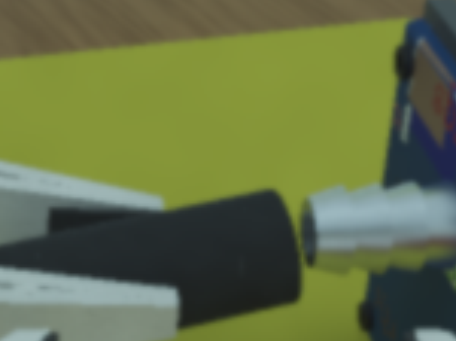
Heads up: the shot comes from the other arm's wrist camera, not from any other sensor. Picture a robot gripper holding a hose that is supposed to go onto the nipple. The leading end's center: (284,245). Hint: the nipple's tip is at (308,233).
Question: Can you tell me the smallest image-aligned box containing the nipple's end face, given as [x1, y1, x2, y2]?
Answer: [299, 197, 317, 268]
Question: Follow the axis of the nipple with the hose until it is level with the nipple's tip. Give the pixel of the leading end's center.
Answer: (297,245)
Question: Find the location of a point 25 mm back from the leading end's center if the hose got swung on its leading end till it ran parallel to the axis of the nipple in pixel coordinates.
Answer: (133,254)
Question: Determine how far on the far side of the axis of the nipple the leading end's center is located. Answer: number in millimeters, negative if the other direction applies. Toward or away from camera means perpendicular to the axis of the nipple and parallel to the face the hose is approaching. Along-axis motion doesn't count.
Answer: 7.9
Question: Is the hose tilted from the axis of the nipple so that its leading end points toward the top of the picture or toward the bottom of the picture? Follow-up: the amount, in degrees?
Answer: Up, 9 deg
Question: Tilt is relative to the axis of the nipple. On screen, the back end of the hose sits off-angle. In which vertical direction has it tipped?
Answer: Down
